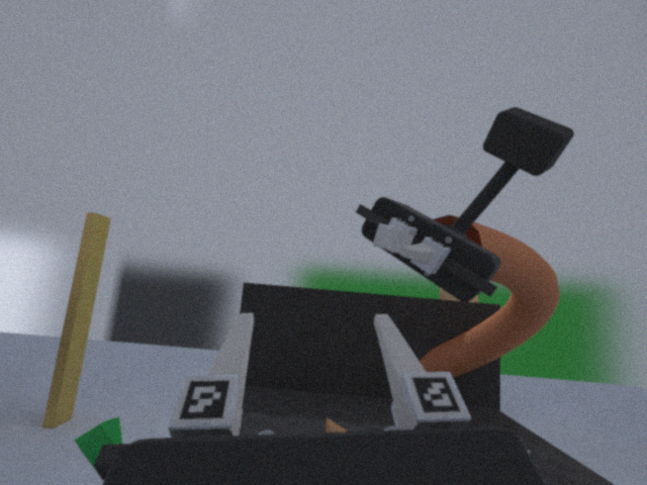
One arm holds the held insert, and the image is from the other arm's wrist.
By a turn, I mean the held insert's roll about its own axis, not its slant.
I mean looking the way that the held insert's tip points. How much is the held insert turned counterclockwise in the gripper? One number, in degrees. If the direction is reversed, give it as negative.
-15.8

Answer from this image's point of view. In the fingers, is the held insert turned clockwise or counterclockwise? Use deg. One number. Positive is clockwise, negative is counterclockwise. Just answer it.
-15.8

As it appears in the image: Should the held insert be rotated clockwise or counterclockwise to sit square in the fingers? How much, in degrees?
clockwise, 15.8°
